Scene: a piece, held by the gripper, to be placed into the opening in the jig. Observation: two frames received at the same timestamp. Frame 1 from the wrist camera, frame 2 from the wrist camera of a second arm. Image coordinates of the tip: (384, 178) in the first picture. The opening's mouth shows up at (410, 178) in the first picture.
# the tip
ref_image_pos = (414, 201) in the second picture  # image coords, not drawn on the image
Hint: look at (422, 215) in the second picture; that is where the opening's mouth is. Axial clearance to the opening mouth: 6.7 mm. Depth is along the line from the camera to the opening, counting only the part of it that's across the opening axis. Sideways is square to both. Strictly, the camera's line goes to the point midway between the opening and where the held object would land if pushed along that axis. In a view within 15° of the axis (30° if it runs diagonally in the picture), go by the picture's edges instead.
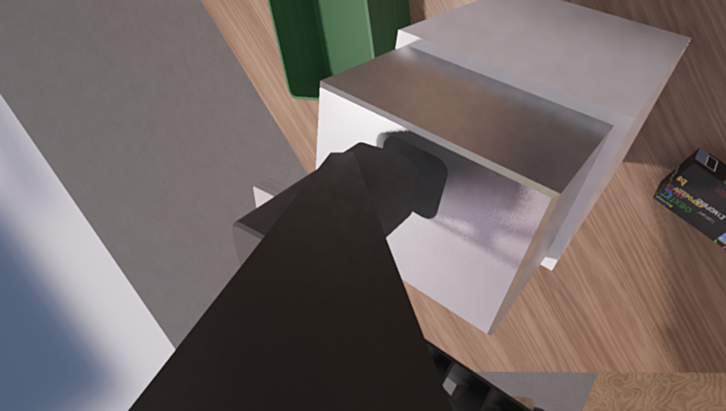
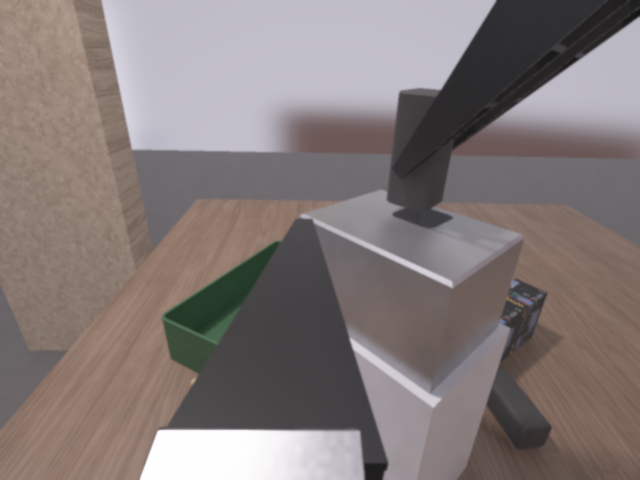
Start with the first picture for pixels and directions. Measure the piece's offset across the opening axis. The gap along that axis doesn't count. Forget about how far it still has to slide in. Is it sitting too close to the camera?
No

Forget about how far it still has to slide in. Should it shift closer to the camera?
Yes

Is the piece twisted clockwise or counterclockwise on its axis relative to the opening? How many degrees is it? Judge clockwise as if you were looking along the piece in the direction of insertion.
8 degrees counterclockwise

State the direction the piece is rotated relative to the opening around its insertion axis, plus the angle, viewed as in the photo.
counterclockwise, 8°

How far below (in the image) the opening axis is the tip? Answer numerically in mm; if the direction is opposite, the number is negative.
-5

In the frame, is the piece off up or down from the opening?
up
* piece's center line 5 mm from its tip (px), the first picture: (376, 185)
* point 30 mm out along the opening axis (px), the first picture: (358, 218)
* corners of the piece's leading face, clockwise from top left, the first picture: (357, 140), (414, 159), (411, 216), (359, 195)
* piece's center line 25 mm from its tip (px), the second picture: (420, 157)
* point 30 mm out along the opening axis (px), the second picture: (430, 162)
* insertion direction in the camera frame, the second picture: [-0.02, 0.90, 0.44]
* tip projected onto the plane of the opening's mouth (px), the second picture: (412, 212)
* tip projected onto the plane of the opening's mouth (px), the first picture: (395, 171)

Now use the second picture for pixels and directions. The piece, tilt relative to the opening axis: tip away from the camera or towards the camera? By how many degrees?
1 degree away

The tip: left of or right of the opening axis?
left

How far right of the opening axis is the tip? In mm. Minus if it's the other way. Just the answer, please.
-6
